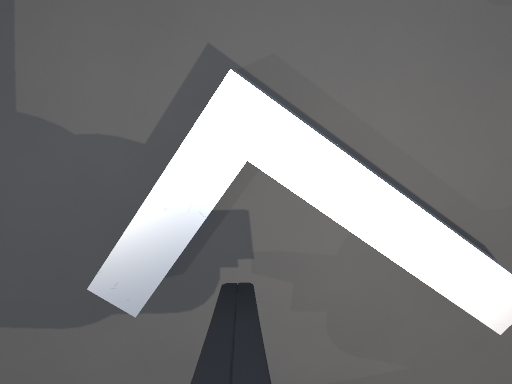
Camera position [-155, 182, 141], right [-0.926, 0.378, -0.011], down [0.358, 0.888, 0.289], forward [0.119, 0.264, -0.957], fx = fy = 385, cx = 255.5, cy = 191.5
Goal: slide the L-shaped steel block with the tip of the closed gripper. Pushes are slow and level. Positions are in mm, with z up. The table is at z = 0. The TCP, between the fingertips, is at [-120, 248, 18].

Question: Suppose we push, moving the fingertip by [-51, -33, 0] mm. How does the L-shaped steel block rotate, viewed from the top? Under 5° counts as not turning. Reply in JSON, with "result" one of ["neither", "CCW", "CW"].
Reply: {"result": "neither"}
